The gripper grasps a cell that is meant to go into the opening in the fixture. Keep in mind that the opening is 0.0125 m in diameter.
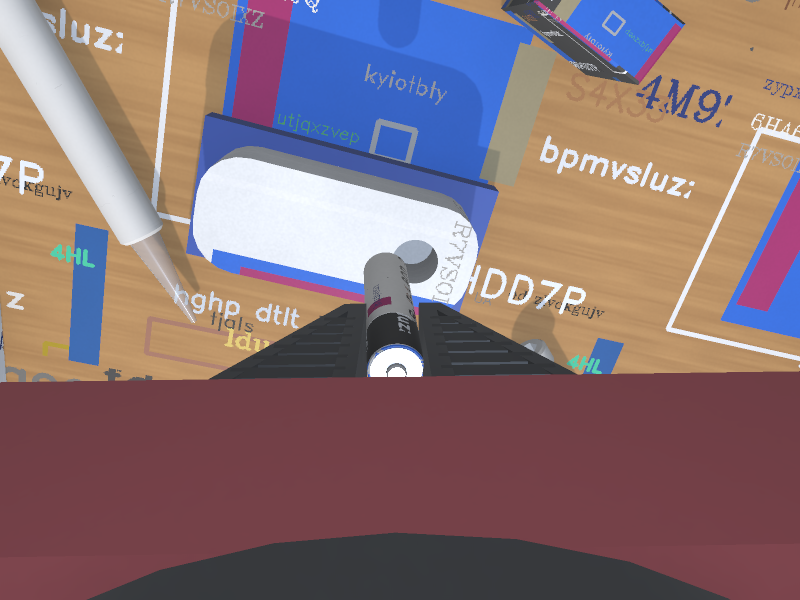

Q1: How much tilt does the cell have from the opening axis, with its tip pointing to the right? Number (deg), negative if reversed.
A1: -1
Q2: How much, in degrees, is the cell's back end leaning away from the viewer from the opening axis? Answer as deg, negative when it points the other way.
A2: 3
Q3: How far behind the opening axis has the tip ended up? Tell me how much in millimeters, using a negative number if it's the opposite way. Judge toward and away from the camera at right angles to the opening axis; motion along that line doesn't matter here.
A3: -4.2
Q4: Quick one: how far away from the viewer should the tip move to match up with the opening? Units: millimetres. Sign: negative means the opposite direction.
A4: 4.2
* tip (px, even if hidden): (385, 271)
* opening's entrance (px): (414, 262)
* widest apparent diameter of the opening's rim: 46 px
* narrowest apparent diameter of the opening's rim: 43 px
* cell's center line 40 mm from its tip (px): (394, 359)
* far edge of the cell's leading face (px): (387, 290)
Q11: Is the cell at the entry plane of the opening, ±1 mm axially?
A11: no
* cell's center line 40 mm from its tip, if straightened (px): (388, 348)
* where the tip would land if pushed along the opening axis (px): (384, 250)
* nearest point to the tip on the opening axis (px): (418, 284)
